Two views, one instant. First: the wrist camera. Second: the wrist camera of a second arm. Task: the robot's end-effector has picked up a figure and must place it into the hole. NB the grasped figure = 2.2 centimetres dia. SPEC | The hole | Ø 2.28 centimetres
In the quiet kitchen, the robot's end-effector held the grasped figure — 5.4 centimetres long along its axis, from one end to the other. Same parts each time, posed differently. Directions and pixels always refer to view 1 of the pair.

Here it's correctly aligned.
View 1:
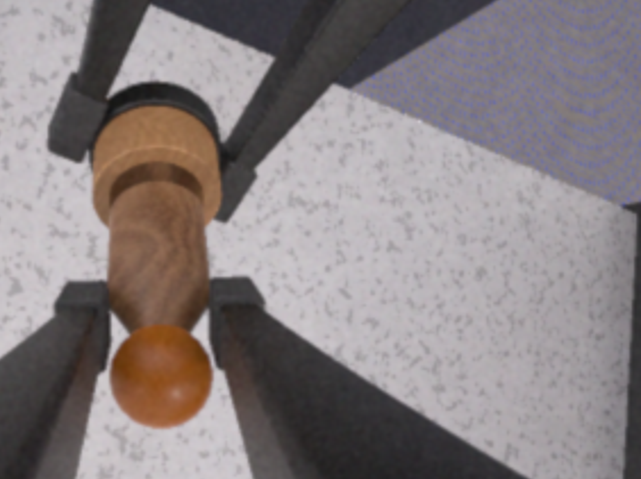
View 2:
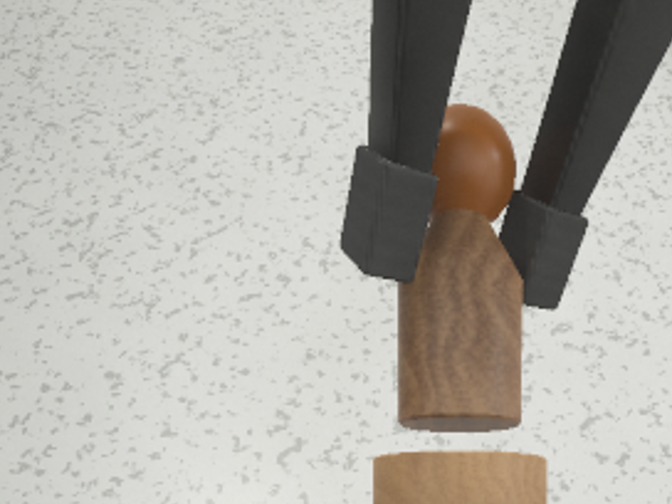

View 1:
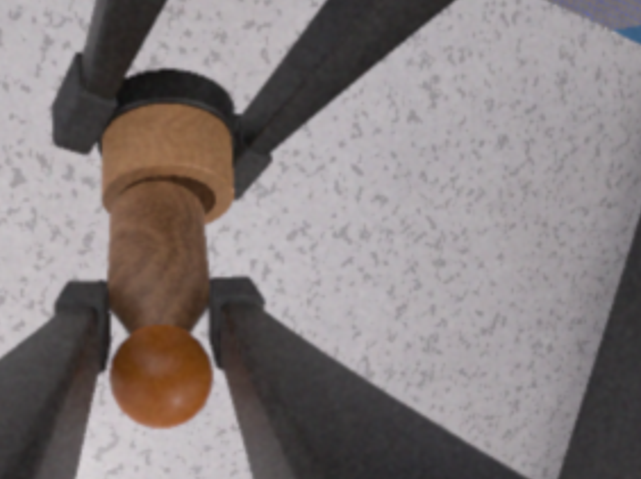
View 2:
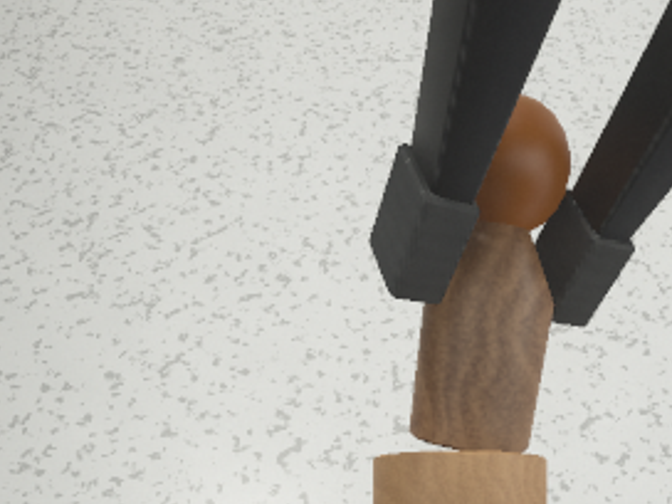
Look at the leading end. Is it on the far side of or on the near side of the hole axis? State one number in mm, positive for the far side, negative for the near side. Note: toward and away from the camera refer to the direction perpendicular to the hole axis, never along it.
1

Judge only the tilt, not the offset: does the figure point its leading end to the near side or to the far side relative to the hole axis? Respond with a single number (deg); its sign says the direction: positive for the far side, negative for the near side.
18
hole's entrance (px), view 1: (167, 201)
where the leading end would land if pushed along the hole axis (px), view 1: (156, 204)

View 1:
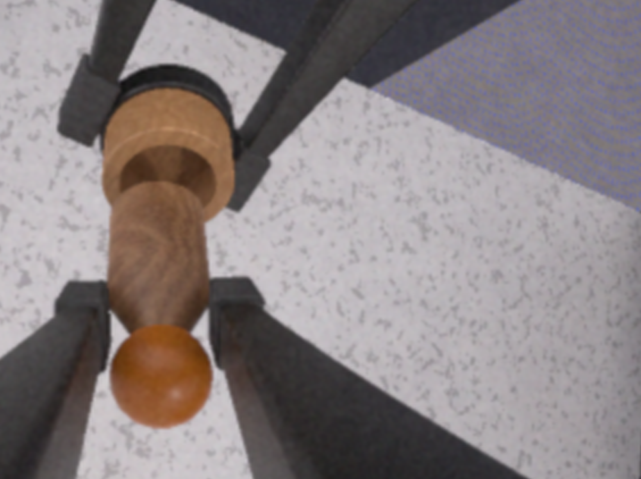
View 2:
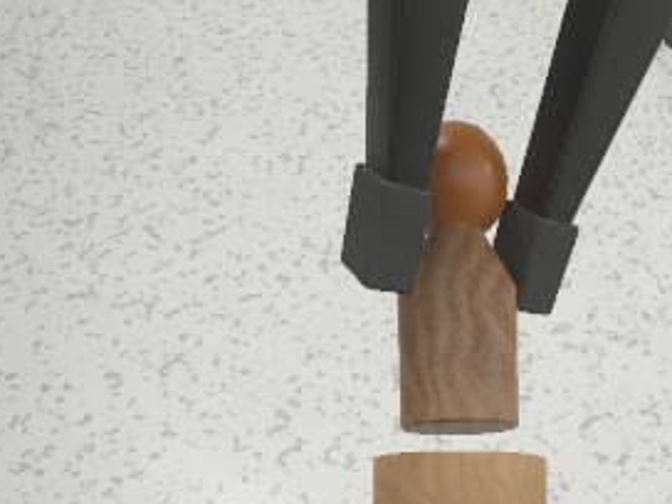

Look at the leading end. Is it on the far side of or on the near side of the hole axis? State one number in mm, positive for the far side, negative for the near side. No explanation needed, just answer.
4

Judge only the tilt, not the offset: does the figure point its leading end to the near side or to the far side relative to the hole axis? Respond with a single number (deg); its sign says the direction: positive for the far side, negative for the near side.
0
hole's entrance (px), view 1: (167, 185)
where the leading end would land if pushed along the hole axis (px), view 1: (157, 200)

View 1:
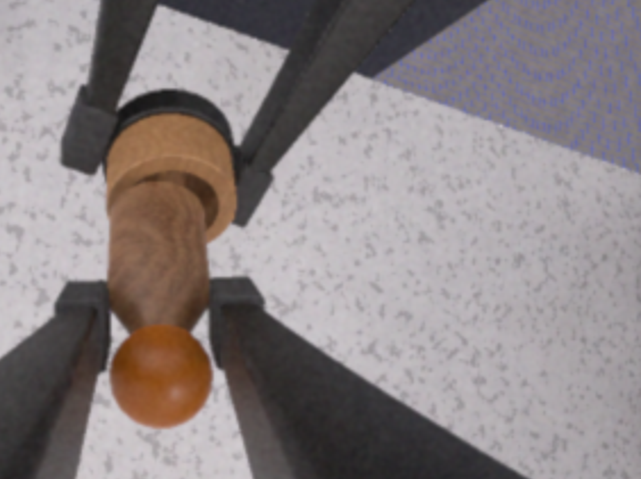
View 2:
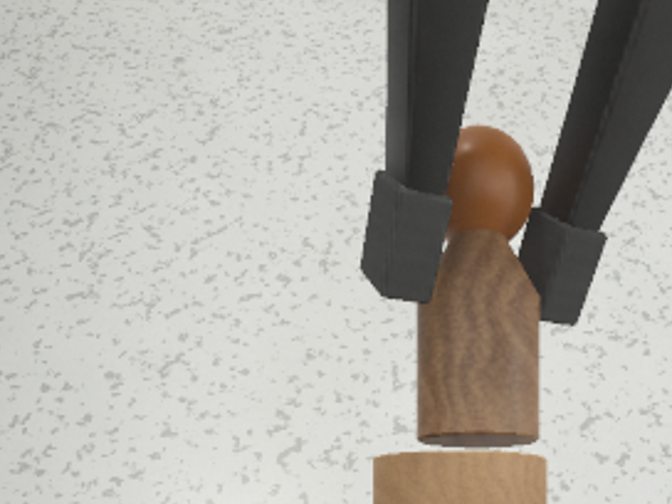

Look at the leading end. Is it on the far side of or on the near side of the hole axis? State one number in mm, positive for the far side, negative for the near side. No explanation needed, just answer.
0

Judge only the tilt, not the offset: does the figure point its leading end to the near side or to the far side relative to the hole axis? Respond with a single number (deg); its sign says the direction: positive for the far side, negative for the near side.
0
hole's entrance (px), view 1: (171, 209)
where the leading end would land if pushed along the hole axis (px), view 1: (156, 208)

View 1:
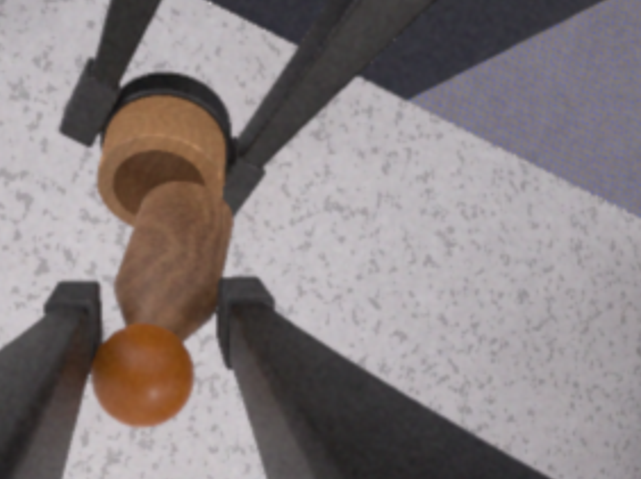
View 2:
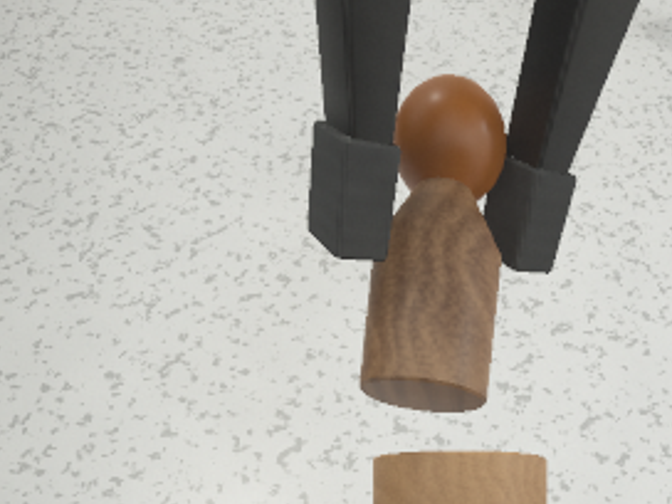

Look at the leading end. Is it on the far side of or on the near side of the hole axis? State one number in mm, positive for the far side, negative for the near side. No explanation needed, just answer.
-1

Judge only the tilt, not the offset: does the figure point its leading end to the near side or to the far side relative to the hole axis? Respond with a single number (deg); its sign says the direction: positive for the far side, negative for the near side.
-1
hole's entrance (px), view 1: (159, 188)
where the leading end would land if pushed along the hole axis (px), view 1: (190, 189)

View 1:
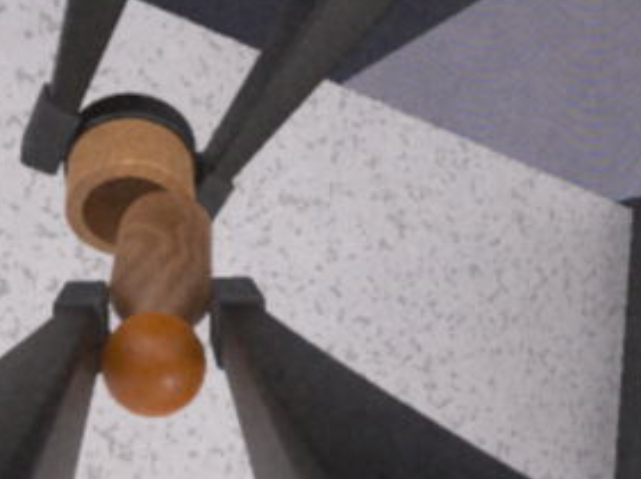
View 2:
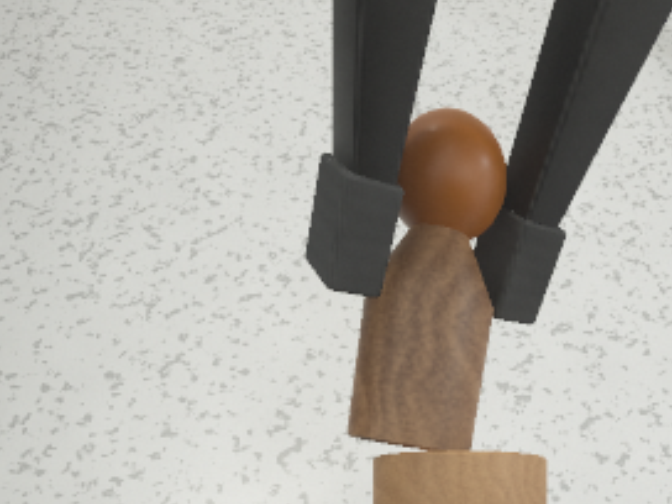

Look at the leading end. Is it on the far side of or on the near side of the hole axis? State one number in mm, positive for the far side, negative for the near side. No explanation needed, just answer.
3

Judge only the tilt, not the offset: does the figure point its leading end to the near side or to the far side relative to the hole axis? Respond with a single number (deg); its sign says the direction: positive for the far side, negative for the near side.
11
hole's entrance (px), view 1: (130, 214)
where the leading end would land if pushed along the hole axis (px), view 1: (166, 224)
